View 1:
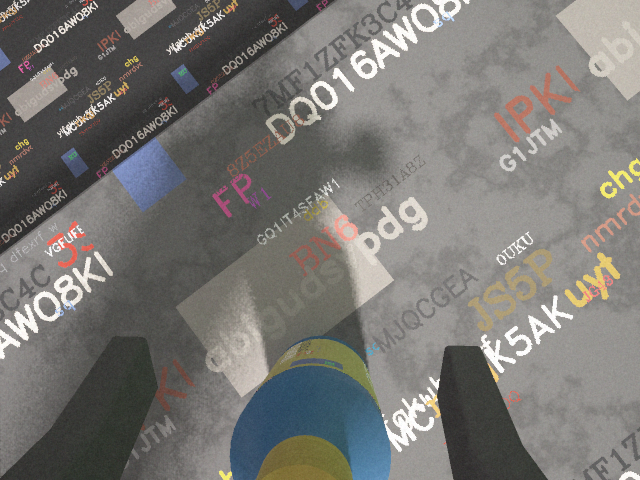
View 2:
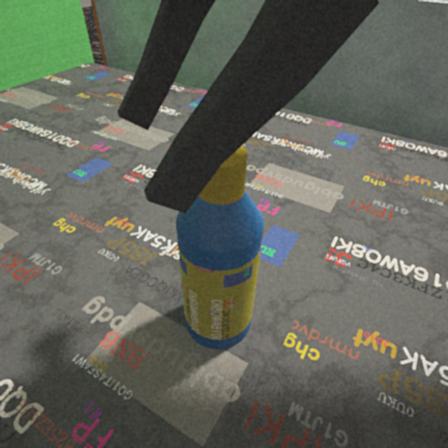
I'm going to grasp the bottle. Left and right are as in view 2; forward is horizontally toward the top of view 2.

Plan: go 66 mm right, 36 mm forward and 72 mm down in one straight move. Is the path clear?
Yes
